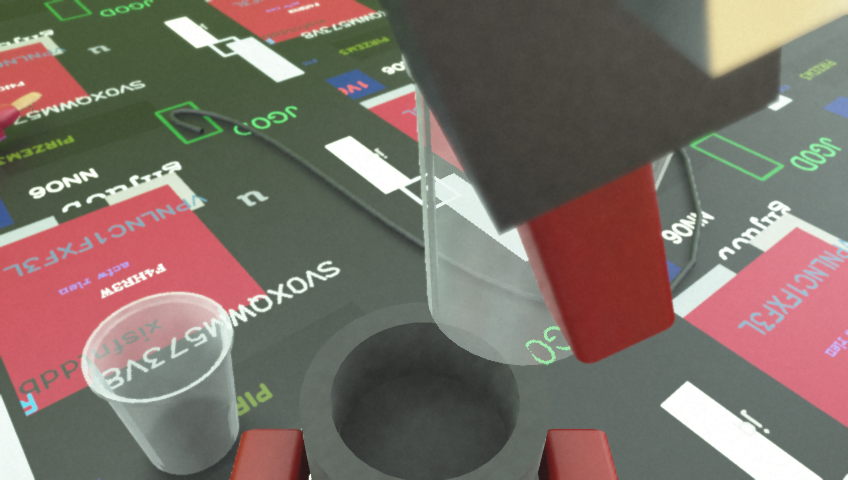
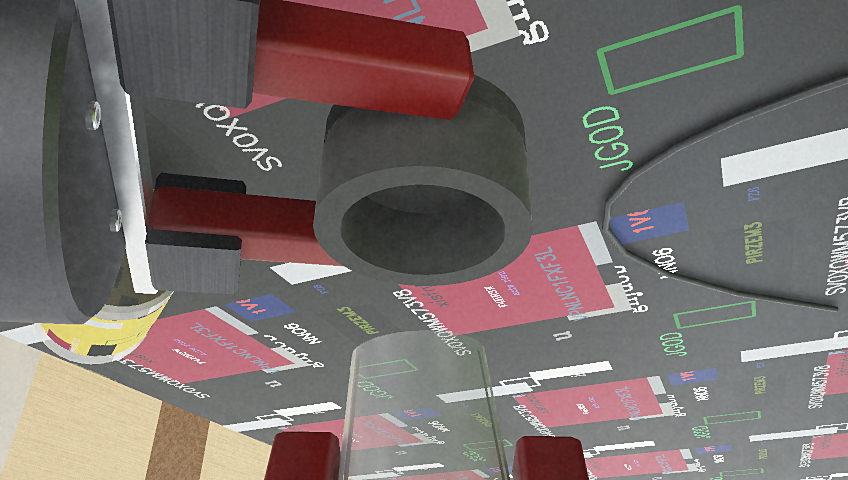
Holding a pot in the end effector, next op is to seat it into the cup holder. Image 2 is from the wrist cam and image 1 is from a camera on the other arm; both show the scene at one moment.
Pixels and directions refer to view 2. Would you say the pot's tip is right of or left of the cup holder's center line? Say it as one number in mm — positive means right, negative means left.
-0.3
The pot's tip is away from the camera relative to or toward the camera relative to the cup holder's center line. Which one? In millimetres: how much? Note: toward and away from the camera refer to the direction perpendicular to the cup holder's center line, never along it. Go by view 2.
Away, 15.1 mm
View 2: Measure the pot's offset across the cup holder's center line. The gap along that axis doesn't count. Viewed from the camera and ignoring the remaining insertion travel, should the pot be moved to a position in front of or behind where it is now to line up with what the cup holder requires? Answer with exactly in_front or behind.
in_front
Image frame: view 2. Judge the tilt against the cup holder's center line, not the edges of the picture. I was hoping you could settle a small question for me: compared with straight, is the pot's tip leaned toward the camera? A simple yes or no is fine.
Yes
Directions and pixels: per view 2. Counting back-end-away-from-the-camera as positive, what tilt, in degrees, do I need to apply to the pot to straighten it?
-3 degrees
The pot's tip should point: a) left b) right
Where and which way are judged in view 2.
b
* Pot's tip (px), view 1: [512, 301]
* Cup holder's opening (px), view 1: [425, 393]
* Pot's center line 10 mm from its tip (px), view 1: [520, 256]
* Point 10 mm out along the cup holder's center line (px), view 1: [425, 360]
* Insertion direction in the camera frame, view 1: [-0.01, 0.75, 0.66]
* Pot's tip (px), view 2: [418, 355]
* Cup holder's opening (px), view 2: [422, 234]
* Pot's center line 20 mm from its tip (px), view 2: [422, 448]
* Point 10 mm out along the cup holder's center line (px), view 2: [421, 274]
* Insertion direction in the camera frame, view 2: [0.02, -0.85, 0.53]
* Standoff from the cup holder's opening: 21.7 mm
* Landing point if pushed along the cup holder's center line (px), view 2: [420, 268]
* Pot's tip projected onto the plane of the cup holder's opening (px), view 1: [500, 378]
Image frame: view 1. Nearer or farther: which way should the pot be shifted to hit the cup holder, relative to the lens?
Nearer
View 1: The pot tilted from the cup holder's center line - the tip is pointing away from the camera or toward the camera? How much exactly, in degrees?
Toward, 4°
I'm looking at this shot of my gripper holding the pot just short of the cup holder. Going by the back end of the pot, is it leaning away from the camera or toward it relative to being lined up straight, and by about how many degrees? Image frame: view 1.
Away from the camera, 4°
